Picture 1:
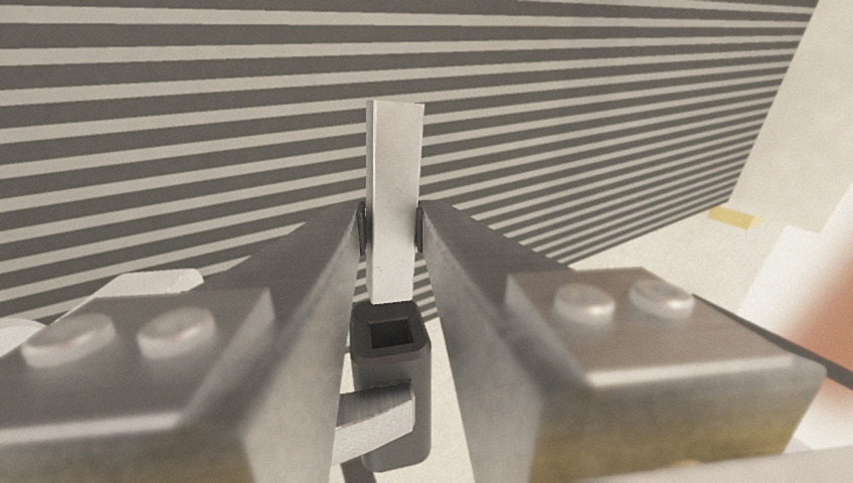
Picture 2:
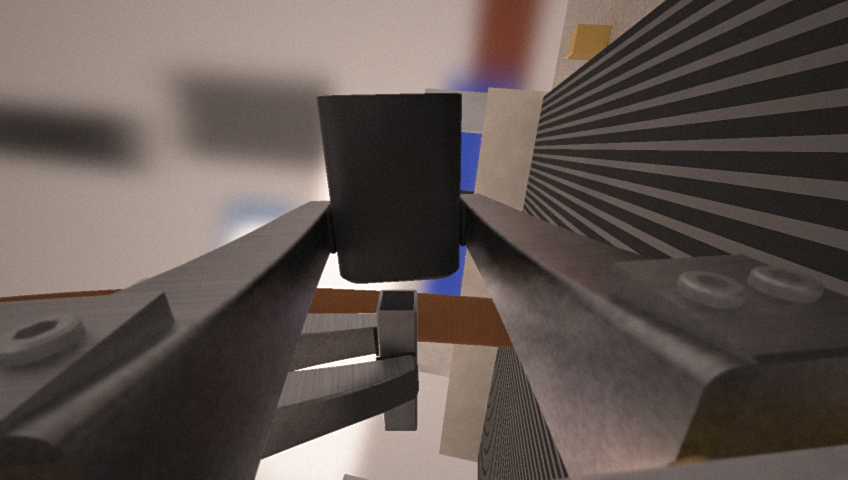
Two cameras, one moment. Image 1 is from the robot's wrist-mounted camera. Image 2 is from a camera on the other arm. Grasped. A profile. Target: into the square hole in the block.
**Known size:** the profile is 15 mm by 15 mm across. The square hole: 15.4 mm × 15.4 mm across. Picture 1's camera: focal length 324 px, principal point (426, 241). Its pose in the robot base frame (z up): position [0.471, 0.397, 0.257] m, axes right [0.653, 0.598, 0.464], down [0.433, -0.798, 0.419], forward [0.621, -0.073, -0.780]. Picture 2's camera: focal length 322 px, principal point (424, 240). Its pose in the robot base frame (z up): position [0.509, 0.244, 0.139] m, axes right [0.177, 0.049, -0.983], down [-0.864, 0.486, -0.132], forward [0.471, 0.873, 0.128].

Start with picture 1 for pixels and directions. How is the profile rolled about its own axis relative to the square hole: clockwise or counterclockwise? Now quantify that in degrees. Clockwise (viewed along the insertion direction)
Counterclockwise, 5.2°
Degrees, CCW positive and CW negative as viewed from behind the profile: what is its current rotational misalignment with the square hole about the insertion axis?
5.2°
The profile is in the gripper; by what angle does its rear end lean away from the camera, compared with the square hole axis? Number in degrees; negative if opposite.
-1.0
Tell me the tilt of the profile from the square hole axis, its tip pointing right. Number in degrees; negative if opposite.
-4.2
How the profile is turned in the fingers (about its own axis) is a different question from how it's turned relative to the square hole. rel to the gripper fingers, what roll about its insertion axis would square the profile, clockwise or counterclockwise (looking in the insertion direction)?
clockwise
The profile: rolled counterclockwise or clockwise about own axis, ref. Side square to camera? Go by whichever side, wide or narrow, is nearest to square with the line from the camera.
Counterclockwise
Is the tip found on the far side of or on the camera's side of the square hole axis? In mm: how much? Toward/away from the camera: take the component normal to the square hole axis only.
Far side, 3.8 mm
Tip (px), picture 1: (388, 291)
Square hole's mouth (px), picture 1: (391, 331)
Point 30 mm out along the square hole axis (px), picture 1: (387, 260)
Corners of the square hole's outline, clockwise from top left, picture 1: (369, 322), (407, 317), (414, 341), (372, 347)
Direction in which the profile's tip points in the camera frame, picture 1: [-0.07, 0.92, 0.38]
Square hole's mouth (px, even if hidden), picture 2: (385, 264)
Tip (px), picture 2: (397, 300)
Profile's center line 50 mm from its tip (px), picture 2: (400, 391)
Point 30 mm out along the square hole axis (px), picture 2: (390, 332)
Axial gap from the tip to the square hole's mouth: 15.5 mm
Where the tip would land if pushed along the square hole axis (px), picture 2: (395, 263)
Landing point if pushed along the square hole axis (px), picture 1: (390, 325)
